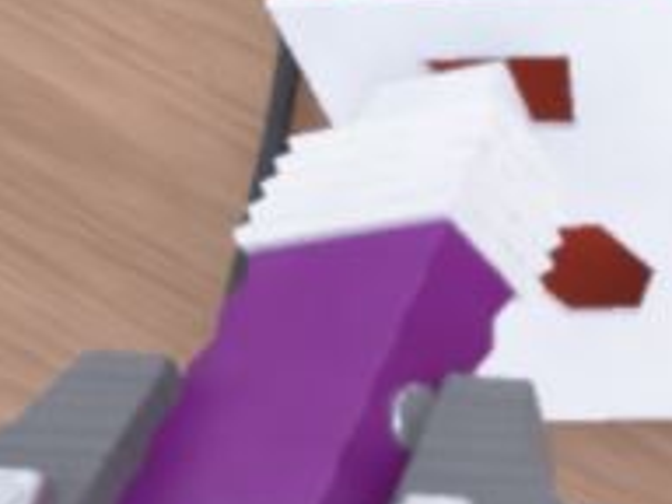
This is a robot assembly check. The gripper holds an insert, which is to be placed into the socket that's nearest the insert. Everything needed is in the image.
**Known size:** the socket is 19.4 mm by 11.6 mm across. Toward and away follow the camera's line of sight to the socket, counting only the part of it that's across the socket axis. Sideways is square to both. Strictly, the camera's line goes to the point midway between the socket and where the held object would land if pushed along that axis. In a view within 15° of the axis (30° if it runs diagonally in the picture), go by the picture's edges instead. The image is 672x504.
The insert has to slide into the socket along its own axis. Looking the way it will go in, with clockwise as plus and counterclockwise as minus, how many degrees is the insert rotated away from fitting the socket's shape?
-13°

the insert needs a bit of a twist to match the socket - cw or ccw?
cw

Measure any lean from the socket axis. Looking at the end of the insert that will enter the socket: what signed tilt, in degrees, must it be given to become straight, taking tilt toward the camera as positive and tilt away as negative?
-5°

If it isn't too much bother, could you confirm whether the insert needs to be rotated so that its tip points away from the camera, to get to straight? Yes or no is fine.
Yes

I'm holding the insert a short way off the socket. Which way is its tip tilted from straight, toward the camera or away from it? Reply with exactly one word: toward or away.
toward

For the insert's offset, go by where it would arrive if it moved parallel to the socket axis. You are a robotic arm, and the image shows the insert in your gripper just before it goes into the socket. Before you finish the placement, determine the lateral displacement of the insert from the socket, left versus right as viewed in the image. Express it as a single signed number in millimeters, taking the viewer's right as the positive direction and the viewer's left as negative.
-3.8 mm

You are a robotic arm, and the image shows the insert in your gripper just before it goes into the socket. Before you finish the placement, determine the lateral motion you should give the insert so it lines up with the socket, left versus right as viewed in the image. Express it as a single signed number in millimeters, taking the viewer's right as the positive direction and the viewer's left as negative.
+3.8 mm

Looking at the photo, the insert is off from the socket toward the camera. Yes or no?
No
